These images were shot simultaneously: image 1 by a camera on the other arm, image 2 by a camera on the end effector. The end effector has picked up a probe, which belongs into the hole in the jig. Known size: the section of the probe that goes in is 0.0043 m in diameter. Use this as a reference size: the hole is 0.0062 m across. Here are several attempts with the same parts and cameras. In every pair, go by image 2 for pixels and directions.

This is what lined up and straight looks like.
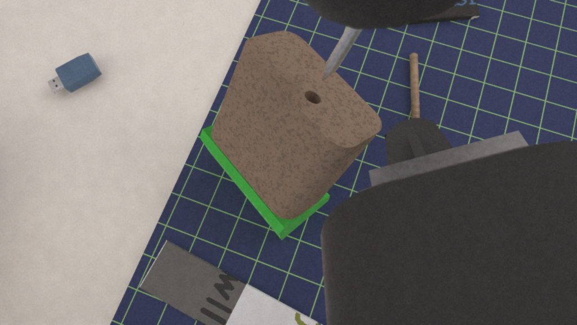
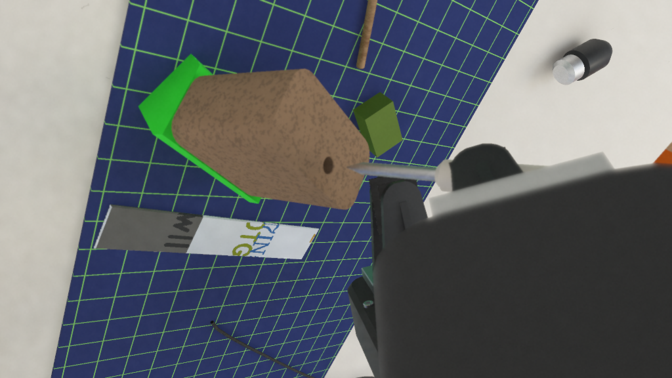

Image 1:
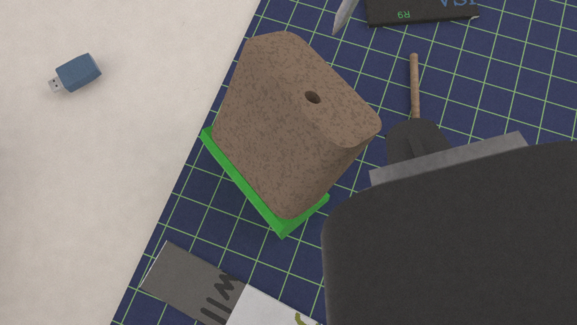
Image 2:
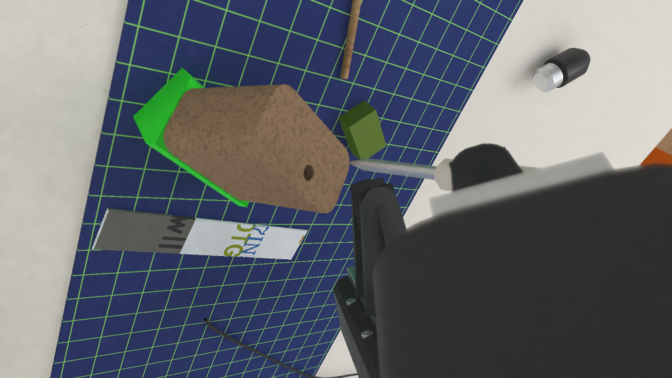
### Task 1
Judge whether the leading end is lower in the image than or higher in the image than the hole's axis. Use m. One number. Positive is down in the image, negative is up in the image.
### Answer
-0.005

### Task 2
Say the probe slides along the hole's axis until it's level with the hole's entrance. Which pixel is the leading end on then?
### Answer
[302, 159]

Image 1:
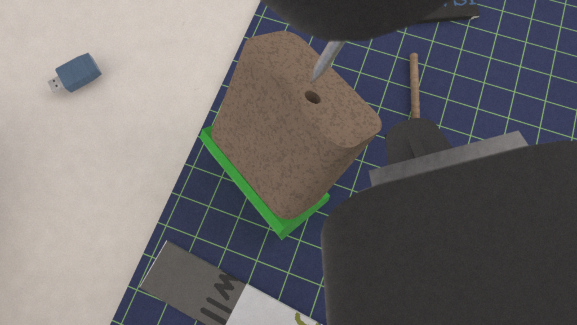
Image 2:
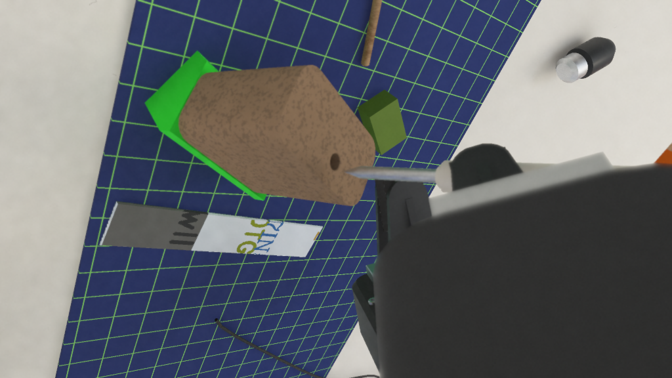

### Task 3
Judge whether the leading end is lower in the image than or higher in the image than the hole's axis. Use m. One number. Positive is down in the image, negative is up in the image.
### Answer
0.003

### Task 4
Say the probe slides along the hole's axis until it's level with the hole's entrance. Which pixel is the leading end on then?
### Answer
[329, 170]

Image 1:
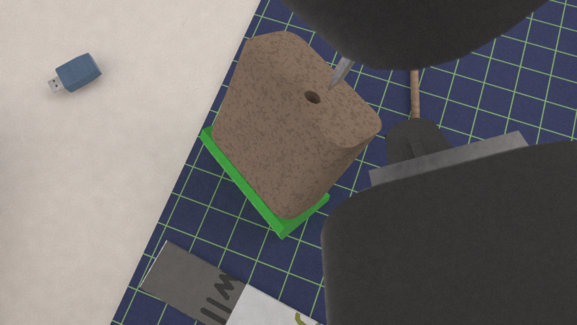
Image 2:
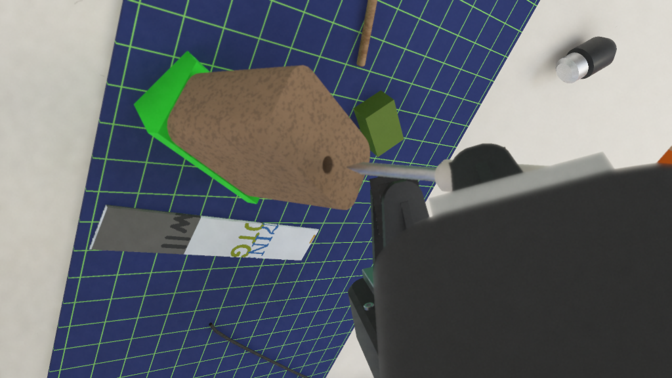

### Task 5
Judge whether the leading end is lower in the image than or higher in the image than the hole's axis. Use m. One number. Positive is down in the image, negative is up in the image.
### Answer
0.000

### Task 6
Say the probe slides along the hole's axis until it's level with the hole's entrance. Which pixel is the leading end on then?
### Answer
[333, 166]

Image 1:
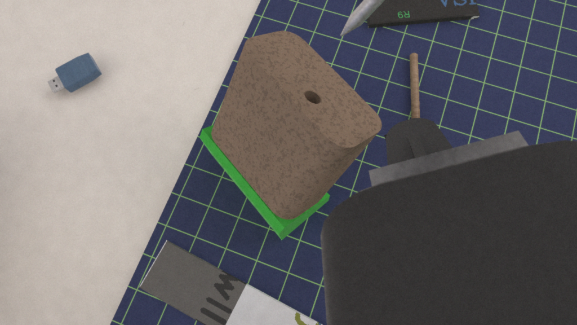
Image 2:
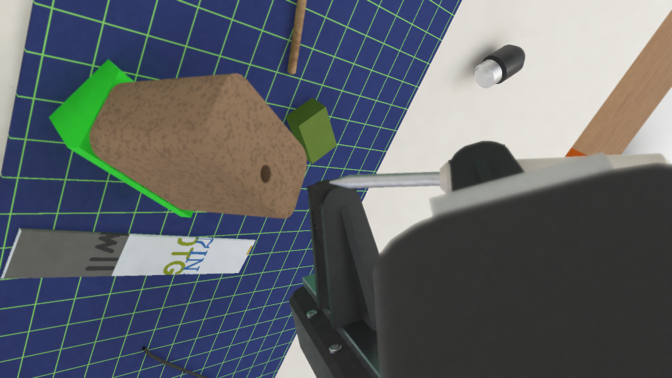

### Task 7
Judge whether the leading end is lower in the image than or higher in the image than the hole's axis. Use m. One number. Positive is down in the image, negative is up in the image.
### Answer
0.002

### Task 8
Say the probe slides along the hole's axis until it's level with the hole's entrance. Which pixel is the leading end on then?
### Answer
[261, 179]
